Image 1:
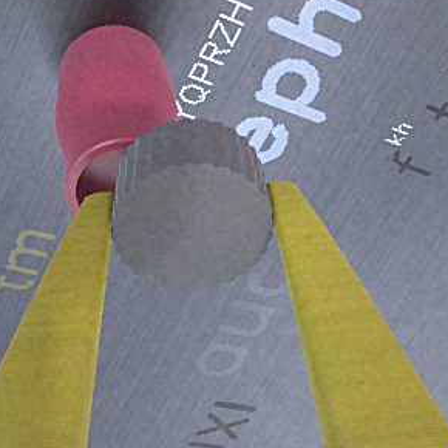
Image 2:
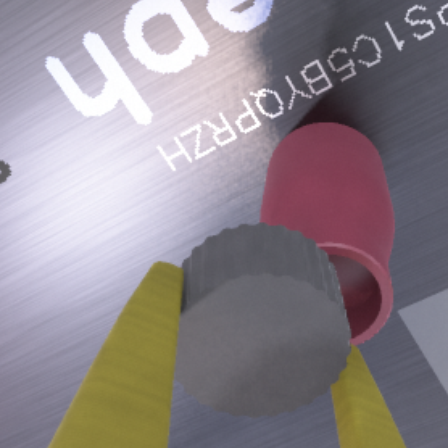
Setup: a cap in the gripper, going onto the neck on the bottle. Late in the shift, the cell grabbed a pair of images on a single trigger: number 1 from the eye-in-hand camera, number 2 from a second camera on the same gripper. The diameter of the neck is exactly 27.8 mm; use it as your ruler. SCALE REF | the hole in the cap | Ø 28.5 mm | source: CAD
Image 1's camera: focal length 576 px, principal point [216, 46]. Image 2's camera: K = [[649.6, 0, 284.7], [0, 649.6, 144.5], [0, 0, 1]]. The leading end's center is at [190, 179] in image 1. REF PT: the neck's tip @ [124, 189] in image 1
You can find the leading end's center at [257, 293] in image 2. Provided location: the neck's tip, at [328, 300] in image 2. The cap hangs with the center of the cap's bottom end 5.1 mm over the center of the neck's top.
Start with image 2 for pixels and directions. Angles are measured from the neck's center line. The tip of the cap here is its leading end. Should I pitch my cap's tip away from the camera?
Yes.
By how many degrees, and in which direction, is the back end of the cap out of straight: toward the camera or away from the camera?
3°, away from the camera
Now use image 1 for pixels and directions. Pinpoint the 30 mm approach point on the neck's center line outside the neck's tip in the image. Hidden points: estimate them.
[133, 284]
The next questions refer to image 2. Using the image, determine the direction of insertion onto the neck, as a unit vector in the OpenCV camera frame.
[0.05, -0.37, 0.93]
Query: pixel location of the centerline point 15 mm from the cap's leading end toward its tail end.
[259, 343]
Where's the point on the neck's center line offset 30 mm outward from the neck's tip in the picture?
[331, 402]
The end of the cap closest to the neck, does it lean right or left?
It leans left.
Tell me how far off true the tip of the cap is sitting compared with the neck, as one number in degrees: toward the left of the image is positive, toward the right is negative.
7°
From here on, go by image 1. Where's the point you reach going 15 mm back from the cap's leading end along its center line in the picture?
[192, 224]
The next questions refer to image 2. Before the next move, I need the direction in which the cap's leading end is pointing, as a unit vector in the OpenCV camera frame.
[-0.07, -0.41, 0.91]
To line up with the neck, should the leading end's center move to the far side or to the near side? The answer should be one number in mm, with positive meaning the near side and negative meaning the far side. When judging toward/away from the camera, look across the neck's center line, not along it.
-4.2
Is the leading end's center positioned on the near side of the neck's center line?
yes
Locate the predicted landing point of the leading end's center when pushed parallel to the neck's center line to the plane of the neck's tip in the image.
[259, 279]
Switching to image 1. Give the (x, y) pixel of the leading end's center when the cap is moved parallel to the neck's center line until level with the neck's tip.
[187, 167]
